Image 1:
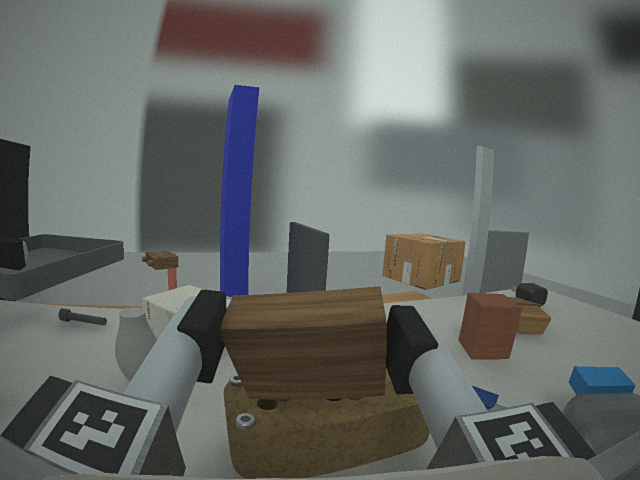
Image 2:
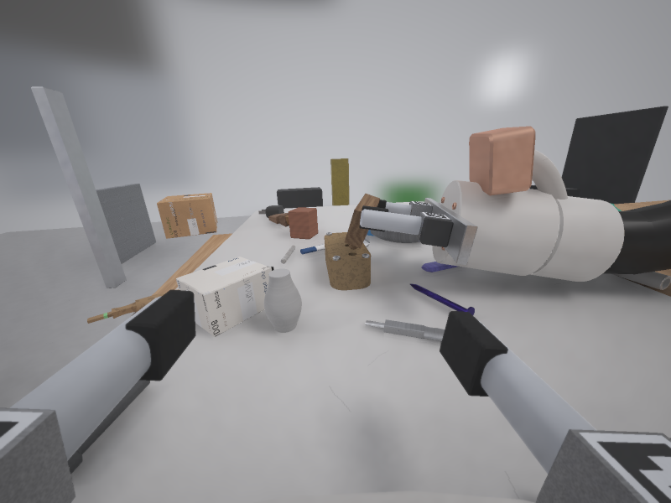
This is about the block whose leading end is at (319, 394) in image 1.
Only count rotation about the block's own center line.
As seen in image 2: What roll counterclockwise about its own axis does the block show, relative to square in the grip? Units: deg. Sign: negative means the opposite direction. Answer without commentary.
-5

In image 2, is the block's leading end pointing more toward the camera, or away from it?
away

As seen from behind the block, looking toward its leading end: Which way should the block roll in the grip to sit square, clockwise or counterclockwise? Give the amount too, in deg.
5° counterclockwise

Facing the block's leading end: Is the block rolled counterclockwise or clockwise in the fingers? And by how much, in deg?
5° counterclockwise

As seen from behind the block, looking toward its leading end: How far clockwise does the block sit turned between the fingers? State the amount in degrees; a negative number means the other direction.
5
